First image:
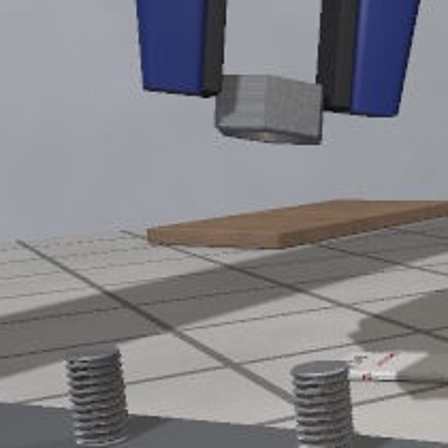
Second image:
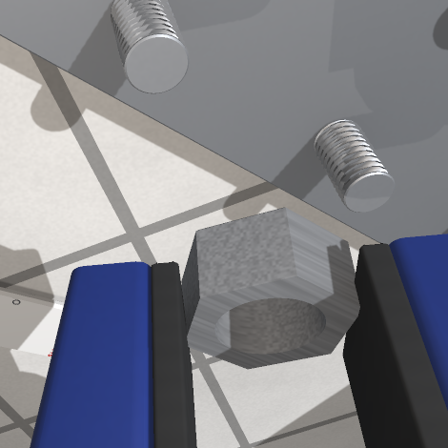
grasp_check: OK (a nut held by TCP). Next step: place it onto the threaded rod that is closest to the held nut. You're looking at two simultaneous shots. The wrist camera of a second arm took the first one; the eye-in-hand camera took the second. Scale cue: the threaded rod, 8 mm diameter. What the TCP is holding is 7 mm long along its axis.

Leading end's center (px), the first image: x=269, y=137
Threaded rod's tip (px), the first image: x=319, y=366
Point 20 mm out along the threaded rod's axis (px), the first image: x=307, y=220
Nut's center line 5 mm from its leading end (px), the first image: x=271, y=98
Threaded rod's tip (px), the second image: x=157, y=66
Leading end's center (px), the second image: x=260, y=259
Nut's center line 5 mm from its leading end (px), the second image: x=267, y=308
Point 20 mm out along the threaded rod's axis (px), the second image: x=192, y=172
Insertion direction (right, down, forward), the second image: [-0.15, -0.71, 0.69]
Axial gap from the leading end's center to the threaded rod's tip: 30.9 mm
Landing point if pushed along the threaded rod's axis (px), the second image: x=189, y=75
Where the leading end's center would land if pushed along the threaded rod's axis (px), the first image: x=290, y=367
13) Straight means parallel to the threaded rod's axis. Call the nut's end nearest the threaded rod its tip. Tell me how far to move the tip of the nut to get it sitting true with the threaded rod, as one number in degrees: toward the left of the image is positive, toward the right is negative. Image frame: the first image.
-9°
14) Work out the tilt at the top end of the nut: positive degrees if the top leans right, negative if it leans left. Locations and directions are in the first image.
+9°
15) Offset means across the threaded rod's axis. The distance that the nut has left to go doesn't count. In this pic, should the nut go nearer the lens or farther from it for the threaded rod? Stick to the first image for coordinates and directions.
Nearer
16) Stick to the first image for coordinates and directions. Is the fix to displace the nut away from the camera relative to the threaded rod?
No
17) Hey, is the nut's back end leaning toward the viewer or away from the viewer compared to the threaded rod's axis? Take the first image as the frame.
Away
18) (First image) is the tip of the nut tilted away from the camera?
no
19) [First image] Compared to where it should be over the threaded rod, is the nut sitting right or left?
left
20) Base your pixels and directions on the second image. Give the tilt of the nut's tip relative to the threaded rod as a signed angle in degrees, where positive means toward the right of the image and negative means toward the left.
+11°
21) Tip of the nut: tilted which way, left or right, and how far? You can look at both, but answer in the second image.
11° to the right
